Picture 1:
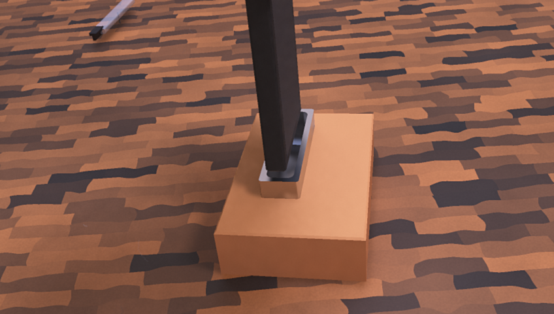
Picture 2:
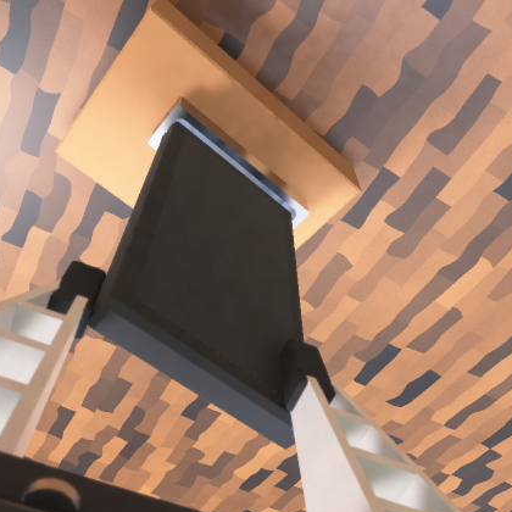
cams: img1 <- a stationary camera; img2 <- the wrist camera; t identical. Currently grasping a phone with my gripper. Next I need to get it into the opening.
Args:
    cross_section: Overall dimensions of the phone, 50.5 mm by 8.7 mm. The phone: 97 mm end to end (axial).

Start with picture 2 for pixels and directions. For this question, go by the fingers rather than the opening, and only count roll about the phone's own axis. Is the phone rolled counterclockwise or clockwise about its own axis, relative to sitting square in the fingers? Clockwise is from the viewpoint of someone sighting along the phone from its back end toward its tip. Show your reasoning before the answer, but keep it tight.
Across its tip, its midline runs from (172, 131) to (281, 218)
Square in the fingers, that would run from (161, 149) to (293, 202)
So it's rolled about 18° clockwise
Answer: clockwise
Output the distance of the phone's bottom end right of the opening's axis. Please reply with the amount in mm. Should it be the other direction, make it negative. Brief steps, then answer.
Tip at (228, 176), opening at (230, 179)
Gap along the axis ≈ 2.4 mm
Pushed straight in, it lands at (229, 173)
Its miss has a component of 2.2 px left
Scale that way ≈ 2.95 px/mm
Offset = 2.2 / 2.95 = 0.7 mm
Answer: -0.7
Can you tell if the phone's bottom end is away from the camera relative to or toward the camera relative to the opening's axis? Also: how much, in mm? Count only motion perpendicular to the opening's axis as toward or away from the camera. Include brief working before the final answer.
Picture 2: tip at (228, 176), opening at (230, 179)
Picture 1: tip at (284, 139), opening at (288, 142)
Let g be the gap along the axis, d the offset away from picture 2's camera, and s the offset to the right in picture 2
s ≈ -0.8 mm
In picture 2 it looks -0.8 mm out along the axis: 0.41 g + 0.91 d = -0.8
In picture 1 it looks 1.2 mm out along the axis: 0.84 g + 0.22 d + 0.5 s = 1.2
Solving: g = 2.4 mm, d = -2.0 mm
Answer: 2.0 mm toward
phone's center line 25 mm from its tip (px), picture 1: (280, 90)
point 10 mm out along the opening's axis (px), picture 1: (286, 123)
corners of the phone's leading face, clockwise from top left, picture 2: (177, 123), (287, 212), (275, 224), (166, 137)
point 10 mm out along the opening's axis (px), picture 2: (229, 192)
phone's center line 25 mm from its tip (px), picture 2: (224, 211)
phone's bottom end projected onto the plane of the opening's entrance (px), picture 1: (285, 144)
